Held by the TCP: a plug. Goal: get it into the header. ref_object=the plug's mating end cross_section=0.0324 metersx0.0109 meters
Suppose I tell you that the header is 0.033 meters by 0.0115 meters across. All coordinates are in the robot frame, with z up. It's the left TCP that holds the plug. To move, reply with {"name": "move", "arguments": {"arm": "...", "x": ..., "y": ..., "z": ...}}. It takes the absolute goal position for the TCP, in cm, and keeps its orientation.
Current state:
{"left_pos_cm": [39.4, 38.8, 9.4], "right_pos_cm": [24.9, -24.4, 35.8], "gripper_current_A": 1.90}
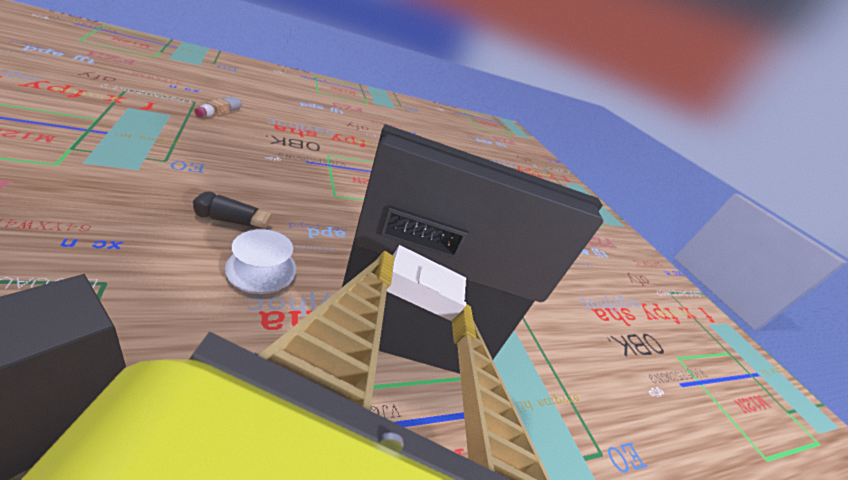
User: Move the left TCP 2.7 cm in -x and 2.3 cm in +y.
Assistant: {"name": "move", "arguments": {"arm": "left", "x": 36.7, "y": 41.1, "z": 9.4}}
